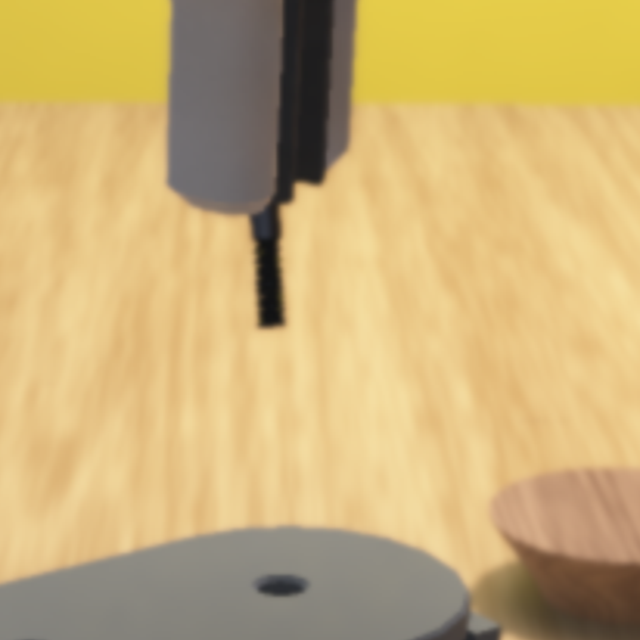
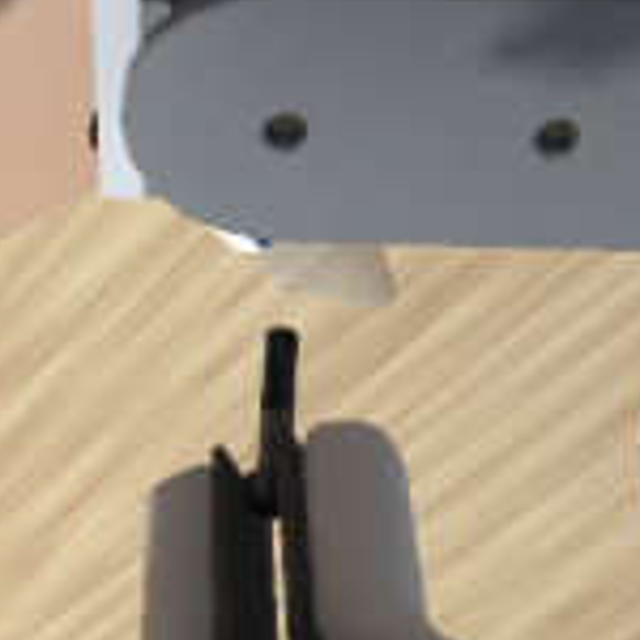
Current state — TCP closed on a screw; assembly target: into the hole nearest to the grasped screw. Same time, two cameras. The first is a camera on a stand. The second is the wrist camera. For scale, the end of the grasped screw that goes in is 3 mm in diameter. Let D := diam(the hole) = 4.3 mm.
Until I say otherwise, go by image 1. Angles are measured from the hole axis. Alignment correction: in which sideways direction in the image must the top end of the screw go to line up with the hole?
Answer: Right
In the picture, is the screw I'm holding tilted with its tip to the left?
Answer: No
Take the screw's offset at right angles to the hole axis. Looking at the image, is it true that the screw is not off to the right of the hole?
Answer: Yes
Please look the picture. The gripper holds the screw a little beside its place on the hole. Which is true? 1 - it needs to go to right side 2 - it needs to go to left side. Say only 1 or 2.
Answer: 1
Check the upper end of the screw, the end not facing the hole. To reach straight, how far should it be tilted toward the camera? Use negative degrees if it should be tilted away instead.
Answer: 11°
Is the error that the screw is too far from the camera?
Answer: Yes
